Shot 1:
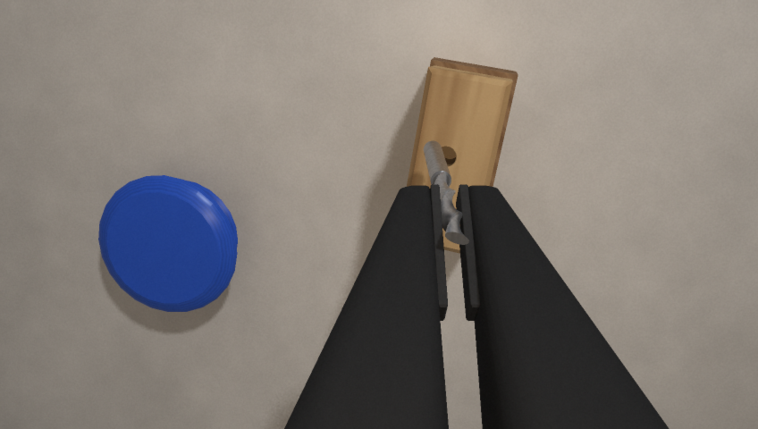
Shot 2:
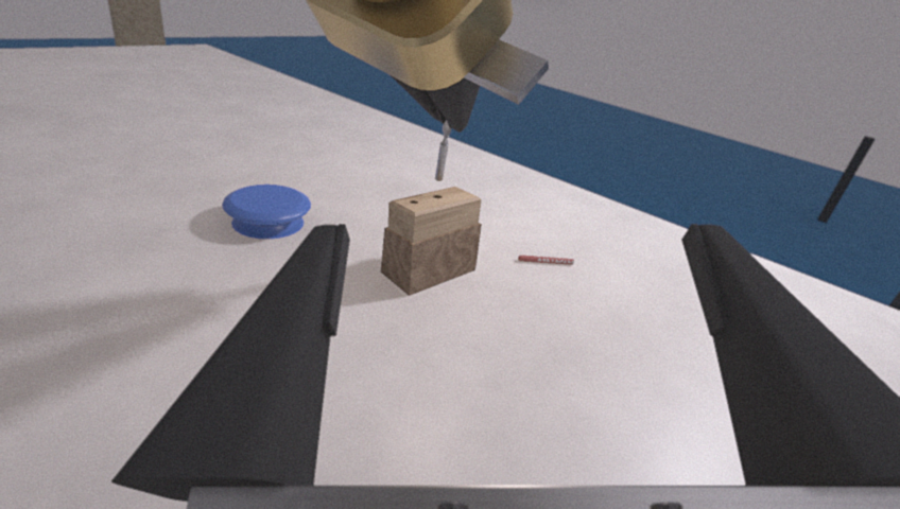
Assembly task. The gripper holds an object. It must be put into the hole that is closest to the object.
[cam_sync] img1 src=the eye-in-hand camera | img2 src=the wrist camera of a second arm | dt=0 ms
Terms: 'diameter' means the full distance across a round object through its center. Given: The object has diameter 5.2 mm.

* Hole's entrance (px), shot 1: (445, 157)
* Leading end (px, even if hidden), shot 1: (432, 148)
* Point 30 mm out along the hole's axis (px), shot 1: (434, 176)
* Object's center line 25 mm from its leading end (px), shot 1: (440, 179)
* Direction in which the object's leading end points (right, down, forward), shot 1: [0.00, -0.41, 0.91]
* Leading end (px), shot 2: (438, 179)
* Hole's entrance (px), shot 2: (437, 196)
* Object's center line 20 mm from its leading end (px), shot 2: (443, 151)
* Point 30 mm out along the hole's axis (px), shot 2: (441, 150)
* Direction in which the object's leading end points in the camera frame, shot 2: [-0.16, 0.75, 0.65]
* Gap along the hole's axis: 0.96 cm
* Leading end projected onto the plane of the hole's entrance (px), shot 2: (437, 193)
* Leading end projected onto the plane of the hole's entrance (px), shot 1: (436, 144)
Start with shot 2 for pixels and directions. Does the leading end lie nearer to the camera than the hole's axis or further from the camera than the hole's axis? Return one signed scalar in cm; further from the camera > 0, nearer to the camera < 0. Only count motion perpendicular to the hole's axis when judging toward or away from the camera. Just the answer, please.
+0.50
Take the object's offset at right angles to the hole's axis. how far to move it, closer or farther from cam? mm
closer, 5.0 mm
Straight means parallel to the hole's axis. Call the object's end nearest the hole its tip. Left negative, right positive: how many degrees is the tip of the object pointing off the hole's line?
-3.8°
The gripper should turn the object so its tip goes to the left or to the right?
So the tip goes to the right.
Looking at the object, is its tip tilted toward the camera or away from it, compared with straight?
away
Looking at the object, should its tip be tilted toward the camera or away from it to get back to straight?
toward
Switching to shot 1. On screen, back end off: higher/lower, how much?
Lower, 8.8°
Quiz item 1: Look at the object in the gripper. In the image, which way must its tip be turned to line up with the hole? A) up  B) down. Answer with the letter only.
B
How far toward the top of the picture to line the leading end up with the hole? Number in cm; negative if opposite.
-0.39
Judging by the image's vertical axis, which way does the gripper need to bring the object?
Down
